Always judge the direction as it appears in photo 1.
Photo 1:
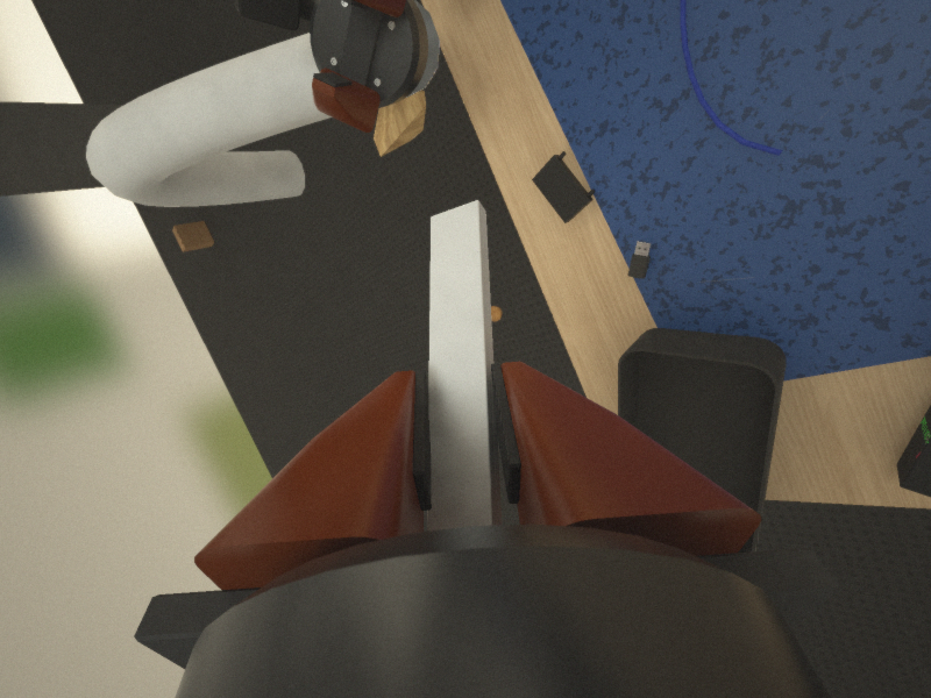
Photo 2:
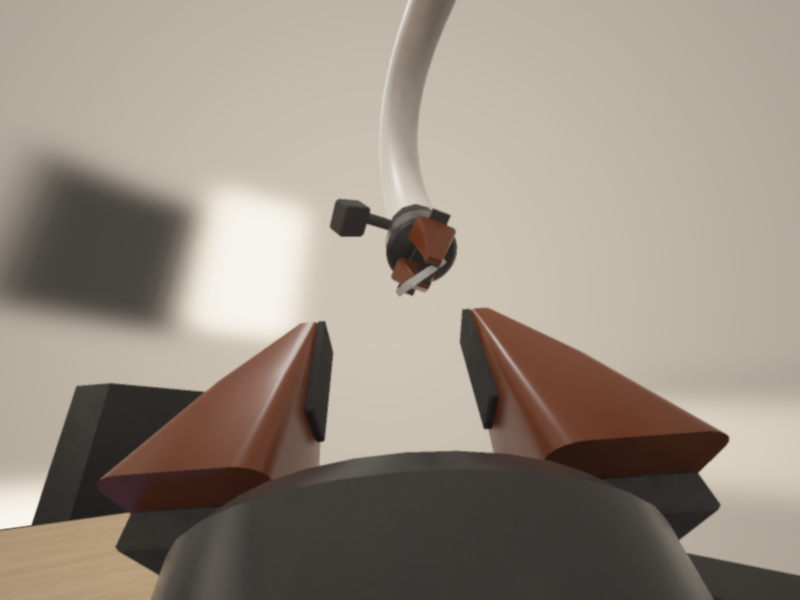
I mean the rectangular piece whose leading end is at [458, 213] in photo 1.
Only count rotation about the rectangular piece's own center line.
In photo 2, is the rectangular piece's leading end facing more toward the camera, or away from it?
Toward
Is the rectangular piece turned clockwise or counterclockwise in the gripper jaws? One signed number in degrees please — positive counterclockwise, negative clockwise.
25
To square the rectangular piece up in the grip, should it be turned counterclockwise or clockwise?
Clockwise
